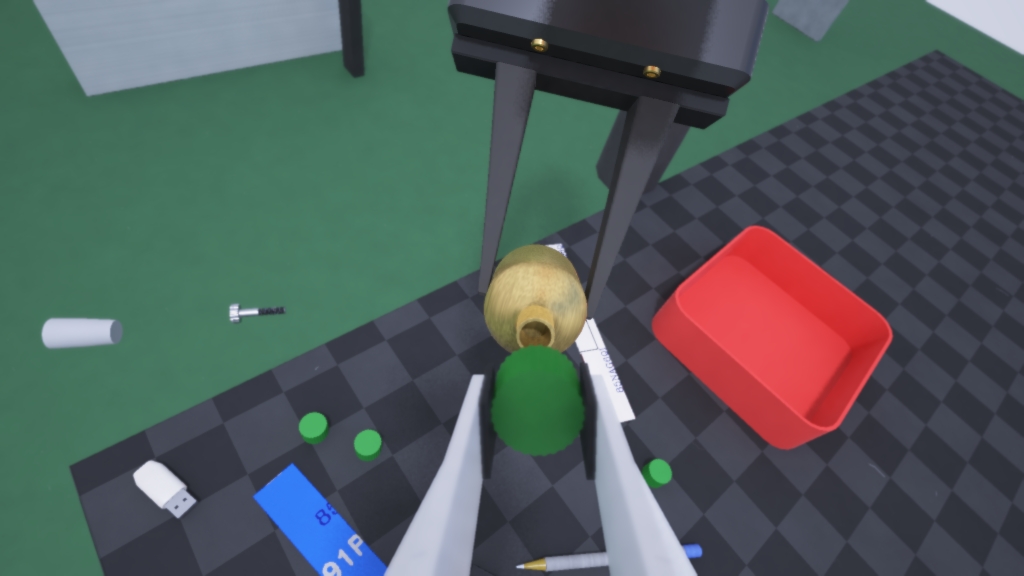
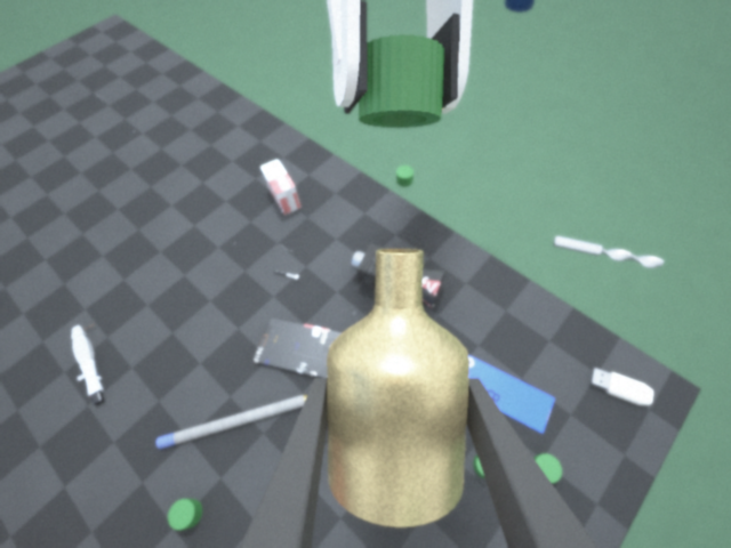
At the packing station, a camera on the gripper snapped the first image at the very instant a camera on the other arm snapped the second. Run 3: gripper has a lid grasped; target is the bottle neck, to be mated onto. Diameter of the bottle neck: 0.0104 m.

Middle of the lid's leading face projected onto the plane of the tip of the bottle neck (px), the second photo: (397, 250)
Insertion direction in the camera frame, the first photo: [0.05, -0.25, 0.97]
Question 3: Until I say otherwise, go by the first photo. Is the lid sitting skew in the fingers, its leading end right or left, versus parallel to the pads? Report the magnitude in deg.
0°
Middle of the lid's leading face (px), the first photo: (537, 383)
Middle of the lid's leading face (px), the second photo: (399, 120)
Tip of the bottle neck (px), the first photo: (535, 336)
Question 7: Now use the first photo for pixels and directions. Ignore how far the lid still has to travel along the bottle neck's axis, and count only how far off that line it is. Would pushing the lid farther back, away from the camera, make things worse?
Yes
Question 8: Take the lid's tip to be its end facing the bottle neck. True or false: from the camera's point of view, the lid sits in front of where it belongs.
False
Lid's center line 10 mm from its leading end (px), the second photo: (400, 69)
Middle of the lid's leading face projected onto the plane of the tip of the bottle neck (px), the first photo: (536, 339)
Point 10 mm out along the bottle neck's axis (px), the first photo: (535, 350)
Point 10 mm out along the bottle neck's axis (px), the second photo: (400, 204)
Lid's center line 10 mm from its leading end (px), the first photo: (537, 406)
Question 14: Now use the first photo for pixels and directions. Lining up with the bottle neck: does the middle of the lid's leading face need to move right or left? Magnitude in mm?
Left, 0.3 mm
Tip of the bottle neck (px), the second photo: (399, 250)
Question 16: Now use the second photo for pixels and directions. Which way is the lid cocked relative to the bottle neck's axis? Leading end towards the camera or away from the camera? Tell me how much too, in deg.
0°
